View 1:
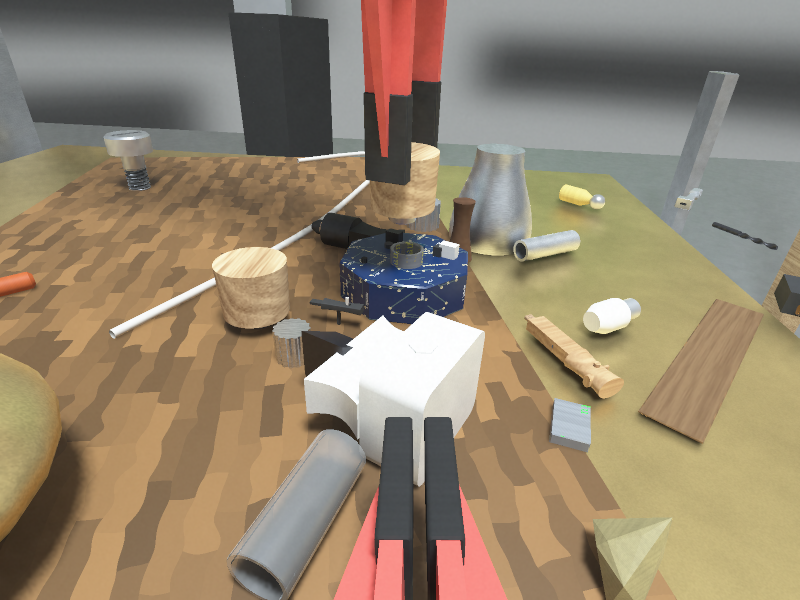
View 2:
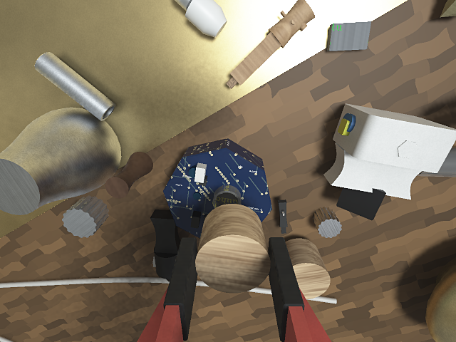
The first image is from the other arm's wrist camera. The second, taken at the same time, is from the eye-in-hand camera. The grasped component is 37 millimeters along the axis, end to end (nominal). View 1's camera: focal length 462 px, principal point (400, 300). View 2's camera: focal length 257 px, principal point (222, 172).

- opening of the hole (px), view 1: (407, 248)
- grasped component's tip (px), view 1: (402, 219)
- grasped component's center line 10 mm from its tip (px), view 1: (402, 202)
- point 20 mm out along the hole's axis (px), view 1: (408, 215)
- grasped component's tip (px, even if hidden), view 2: (232, 221)
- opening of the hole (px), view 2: (226, 203)
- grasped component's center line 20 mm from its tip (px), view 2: (232, 242)
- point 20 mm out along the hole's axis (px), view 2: (225, 219)
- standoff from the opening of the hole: 19.0 mm
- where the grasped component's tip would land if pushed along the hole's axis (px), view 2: (233, 205)
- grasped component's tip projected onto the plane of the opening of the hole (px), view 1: (401, 250)
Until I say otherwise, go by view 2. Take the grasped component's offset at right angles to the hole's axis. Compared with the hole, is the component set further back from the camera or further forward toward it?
Further back
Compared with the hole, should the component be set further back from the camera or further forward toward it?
Further forward
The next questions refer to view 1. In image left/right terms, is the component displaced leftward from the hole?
Yes
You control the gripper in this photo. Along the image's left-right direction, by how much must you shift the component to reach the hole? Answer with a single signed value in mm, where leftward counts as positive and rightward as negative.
-3.4 mm
